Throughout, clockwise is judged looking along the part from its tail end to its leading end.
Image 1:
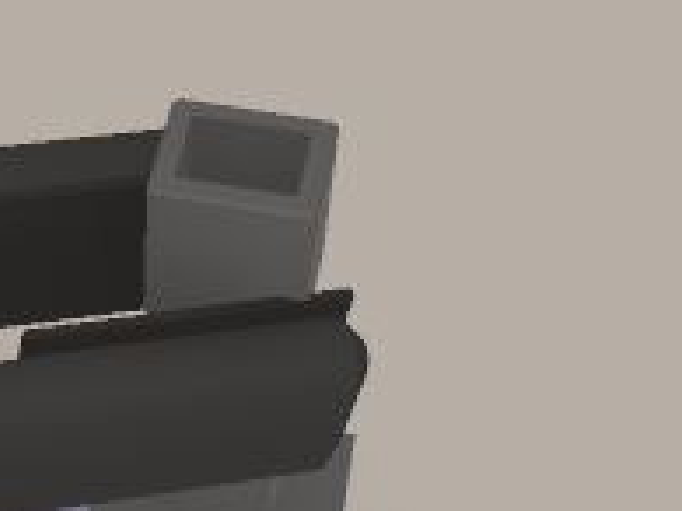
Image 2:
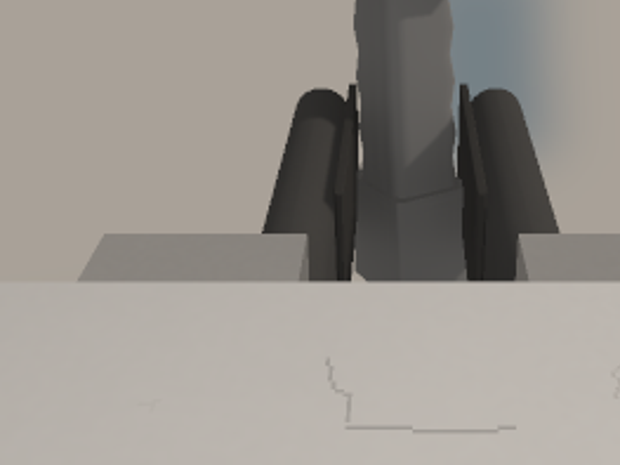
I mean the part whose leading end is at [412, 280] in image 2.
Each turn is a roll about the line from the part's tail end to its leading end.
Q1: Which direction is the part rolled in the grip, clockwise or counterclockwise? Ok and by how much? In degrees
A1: 29° counterclockwise
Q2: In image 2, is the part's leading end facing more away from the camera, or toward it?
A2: Away
